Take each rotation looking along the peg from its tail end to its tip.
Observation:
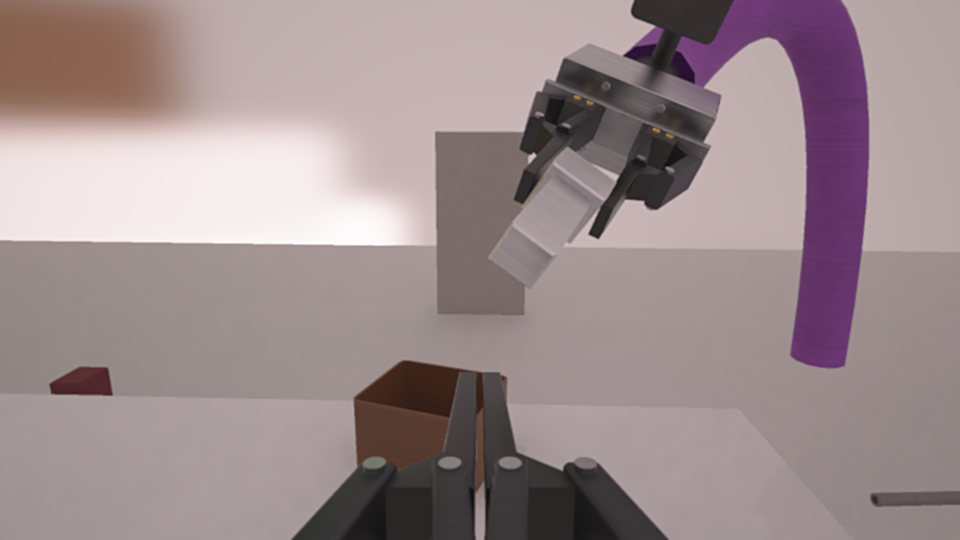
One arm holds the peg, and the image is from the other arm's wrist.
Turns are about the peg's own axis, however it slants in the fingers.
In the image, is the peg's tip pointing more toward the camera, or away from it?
Toward
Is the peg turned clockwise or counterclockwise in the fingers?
Counterclockwise
